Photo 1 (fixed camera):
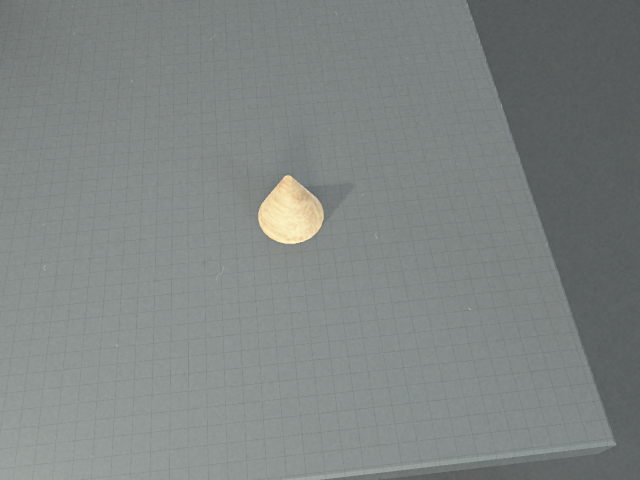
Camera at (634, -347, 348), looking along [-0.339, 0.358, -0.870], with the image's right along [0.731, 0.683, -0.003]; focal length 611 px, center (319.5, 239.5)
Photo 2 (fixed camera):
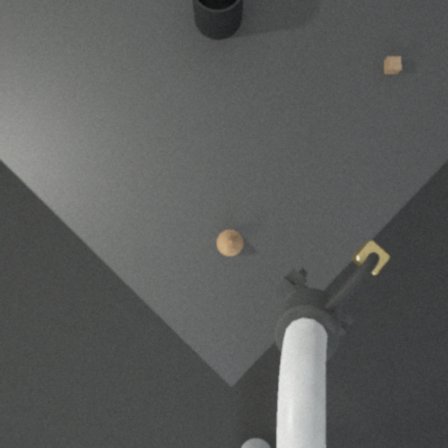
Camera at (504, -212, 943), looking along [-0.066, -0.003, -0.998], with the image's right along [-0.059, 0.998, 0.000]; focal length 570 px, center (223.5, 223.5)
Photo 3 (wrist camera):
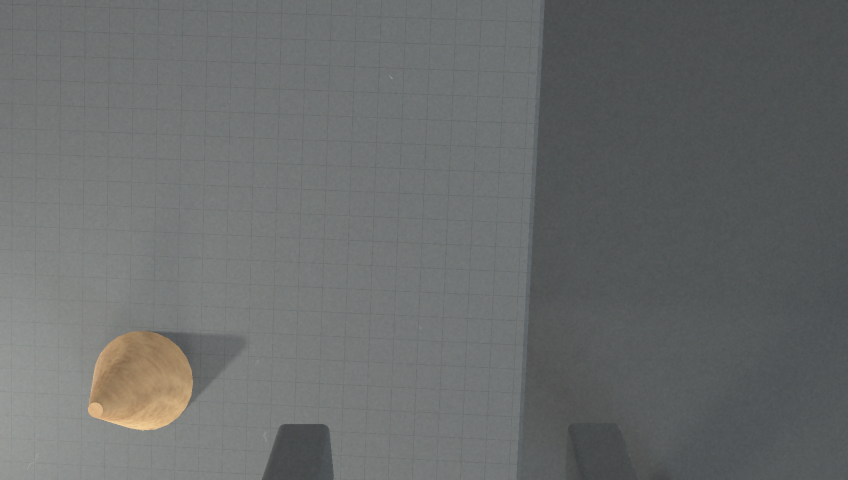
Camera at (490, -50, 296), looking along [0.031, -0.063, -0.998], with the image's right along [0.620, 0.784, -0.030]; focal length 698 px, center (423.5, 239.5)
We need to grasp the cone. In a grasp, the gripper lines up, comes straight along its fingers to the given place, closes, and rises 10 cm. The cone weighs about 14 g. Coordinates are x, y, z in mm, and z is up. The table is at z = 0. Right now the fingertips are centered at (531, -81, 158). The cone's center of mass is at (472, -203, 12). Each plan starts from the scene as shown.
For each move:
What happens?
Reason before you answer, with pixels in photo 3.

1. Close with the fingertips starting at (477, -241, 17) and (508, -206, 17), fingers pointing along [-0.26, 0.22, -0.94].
Open fingertips: (63, 457) and (175, 463)
Their height above the table: 17 mm
Way in: clear.
Between the pads: nothing. They close 13 mm short of it.
Answer: The fingers miss it, and close on air.

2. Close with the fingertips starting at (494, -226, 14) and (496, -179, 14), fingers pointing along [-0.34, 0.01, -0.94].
Open fingertips: (120, 464) and (209, 400)
Their height above the table: 14 mm
Way in: clear.
Between the pads: nothing. They close 4 mm to the side of it.
Answer: The fingers miss it, and close on air.
